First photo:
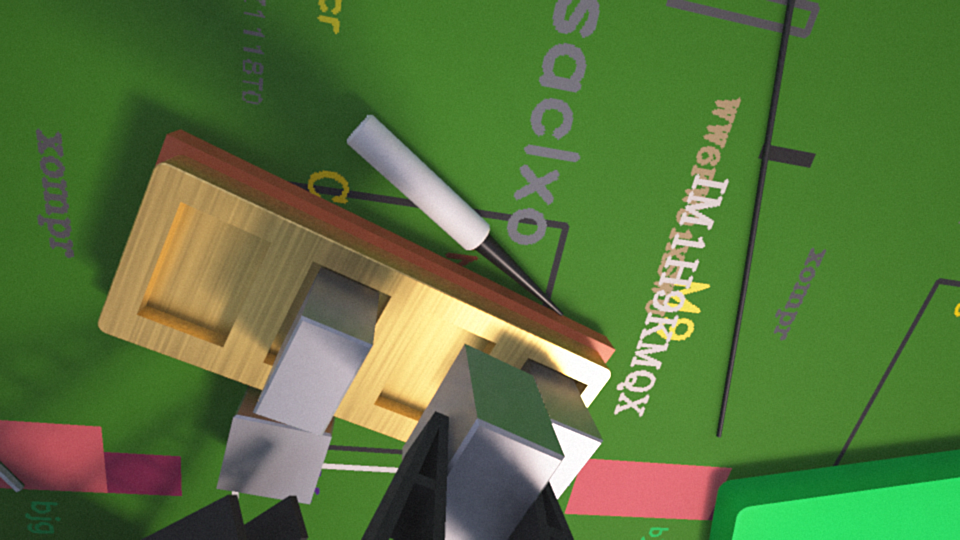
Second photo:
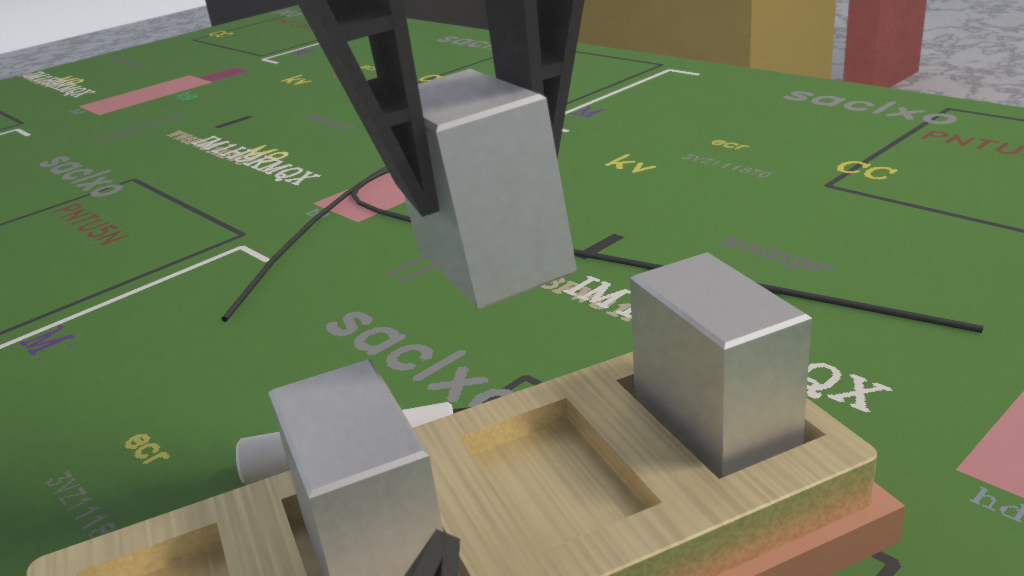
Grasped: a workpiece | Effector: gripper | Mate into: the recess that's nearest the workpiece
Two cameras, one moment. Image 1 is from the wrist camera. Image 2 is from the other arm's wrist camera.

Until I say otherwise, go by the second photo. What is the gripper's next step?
Tilt the workpiece's tail end 5.2° right and 2.4° towards the camera, pivoting on its leading end. Shift the workpiece 9 mm right and 17 mm towards the camera. Then push it straight in.
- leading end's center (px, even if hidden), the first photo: [466, 410]
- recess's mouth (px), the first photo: [434, 374]
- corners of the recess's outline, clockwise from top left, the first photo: [427, 312], [496, 343], [440, 429], [373, 404]
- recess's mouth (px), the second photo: [554, 467]
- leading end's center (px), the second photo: [493, 263]
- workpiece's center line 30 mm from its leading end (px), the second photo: [465, 136]
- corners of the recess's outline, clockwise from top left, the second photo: [458, 436], [566, 397], [662, 502], [538, 553]
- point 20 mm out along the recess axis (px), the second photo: [547, 396]
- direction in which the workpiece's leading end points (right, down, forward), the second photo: [0.19, 0.88, 0.44]
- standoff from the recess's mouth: 46 mm
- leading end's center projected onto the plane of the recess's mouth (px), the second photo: [513, 425]
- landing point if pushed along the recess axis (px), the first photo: [454, 333]
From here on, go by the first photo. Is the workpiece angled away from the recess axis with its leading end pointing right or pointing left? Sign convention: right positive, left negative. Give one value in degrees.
0.9
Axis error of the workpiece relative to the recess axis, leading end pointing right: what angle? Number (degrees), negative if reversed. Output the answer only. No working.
0.9
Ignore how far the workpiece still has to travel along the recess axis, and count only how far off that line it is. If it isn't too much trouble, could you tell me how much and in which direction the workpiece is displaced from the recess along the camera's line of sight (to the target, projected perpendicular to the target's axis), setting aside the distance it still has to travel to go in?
17 mm toward the camera
